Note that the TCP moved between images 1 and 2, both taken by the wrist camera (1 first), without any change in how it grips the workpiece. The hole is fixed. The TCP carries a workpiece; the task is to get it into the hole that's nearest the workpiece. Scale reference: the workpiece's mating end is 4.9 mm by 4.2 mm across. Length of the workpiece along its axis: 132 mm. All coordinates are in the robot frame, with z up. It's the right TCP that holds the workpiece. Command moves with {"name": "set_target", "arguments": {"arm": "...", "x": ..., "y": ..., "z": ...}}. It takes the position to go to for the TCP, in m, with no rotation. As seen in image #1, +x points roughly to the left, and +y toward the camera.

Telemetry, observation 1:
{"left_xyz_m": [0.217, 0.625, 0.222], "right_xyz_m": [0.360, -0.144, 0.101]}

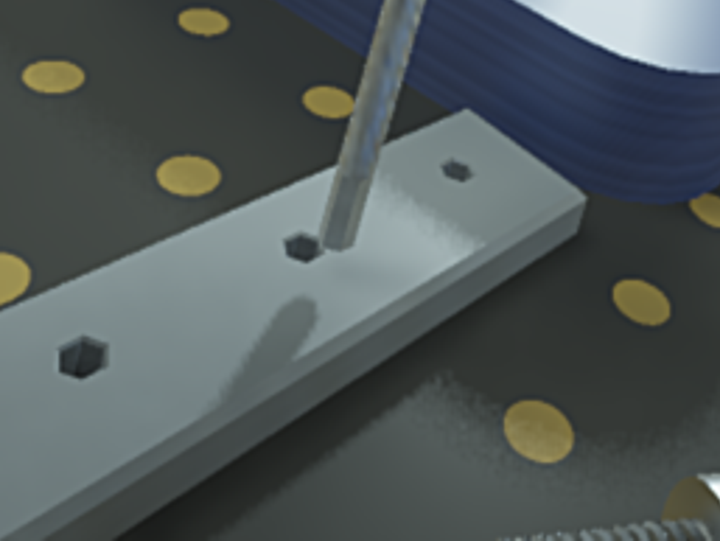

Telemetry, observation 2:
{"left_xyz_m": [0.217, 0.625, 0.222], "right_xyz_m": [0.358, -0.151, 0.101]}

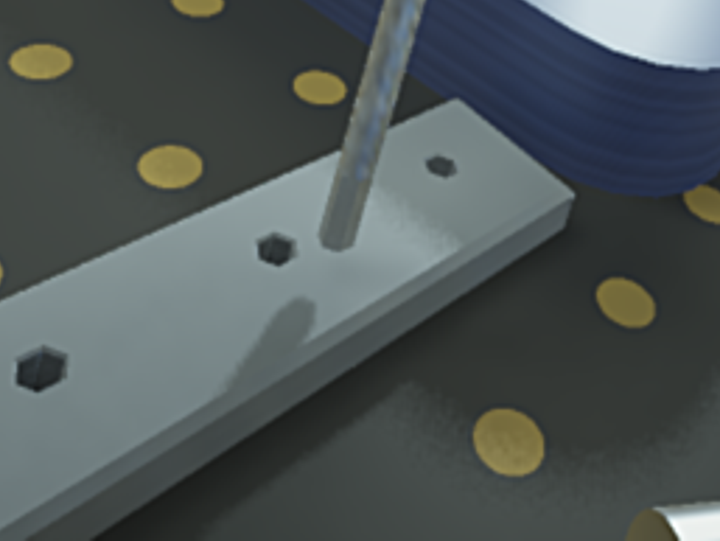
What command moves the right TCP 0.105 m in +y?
{"name": "set_target", "arguments": {"arm": "right", "x": 0.358, "y": -0.046, "z": 0.101}}
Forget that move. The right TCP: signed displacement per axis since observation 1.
[-0.002, -0.007, 0.000]
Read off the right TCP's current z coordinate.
0.101
